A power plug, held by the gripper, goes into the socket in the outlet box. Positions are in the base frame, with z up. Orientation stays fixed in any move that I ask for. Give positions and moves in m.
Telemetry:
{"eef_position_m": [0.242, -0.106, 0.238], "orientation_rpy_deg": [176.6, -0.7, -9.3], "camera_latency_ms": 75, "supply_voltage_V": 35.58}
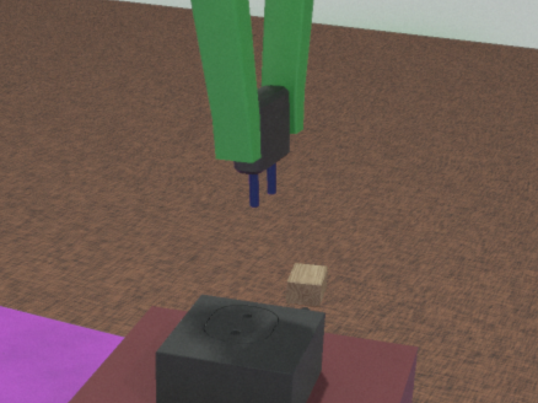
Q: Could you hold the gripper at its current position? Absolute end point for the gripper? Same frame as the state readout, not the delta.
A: [0.242, -0.106, 0.238]
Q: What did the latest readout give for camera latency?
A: 75 ms
